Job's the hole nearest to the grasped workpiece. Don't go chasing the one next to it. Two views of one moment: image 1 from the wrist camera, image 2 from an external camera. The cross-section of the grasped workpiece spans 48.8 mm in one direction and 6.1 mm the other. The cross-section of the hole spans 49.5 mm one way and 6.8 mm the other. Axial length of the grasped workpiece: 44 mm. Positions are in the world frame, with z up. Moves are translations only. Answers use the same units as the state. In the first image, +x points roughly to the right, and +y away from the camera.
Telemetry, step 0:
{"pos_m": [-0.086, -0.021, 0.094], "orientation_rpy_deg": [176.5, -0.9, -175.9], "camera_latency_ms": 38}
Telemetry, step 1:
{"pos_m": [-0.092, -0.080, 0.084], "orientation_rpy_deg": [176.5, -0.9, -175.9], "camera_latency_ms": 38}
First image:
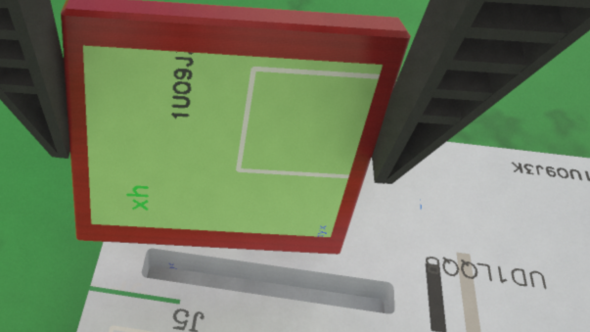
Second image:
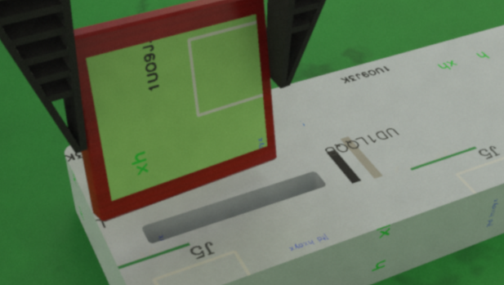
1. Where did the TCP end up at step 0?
[-0.086, -0.021, 0.094]
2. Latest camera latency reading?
38 ms
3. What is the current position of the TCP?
[-0.092, -0.080, 0.084]
